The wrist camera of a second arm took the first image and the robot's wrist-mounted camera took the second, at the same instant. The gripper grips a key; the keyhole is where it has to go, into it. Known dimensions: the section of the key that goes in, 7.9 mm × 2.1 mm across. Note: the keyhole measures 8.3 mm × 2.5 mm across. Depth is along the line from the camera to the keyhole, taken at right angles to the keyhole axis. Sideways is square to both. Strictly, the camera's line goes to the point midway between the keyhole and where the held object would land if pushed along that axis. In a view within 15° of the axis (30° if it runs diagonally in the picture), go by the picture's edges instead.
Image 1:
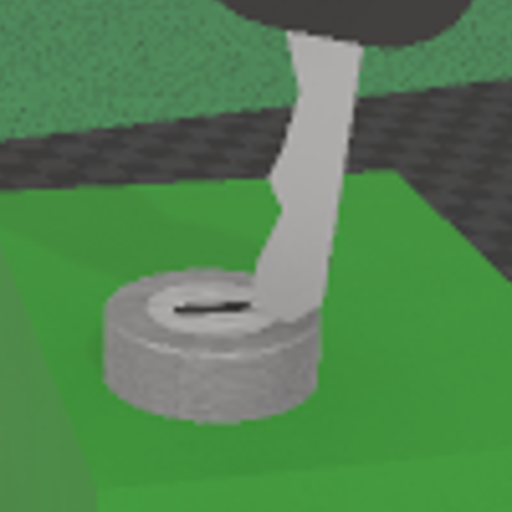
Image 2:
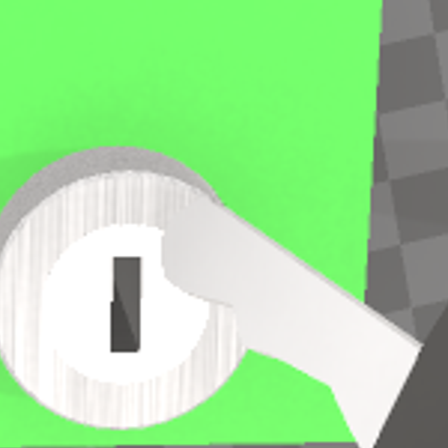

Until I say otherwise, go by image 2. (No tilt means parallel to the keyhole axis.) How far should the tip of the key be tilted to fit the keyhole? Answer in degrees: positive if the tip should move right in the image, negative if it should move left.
+12.4°
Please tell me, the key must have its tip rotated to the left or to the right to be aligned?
To the right.
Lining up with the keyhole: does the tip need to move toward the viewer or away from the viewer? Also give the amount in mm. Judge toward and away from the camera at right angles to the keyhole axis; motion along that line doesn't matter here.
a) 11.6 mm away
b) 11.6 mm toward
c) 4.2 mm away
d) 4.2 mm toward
c
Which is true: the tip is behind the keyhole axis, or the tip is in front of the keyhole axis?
In front
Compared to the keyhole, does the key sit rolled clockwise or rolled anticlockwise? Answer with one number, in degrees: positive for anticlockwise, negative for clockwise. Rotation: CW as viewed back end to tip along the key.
-26.5
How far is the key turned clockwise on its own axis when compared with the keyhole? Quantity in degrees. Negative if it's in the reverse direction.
26.5
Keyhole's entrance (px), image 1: (213,308)
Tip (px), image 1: (282,314)
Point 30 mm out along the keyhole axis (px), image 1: (223,31)
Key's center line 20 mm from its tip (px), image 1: (305,150)
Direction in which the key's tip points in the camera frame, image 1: [-0.09, 0.88, 0.47]
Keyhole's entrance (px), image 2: (126,304)
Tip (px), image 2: (176,232)
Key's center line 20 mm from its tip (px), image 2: (296,329)
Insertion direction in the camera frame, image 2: [-0.06, -0.15, 0.99]
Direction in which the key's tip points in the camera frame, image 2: [-0.29, -0.14, 0.95]
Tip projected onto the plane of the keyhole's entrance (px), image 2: (175,230)
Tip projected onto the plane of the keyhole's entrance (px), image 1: (281,319)
